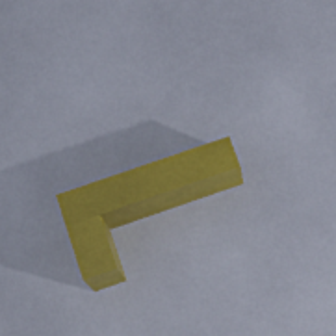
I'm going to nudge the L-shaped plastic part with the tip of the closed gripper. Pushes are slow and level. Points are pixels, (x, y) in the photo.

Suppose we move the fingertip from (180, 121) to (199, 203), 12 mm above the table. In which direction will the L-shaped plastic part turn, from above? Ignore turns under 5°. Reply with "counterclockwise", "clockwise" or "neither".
clockwise
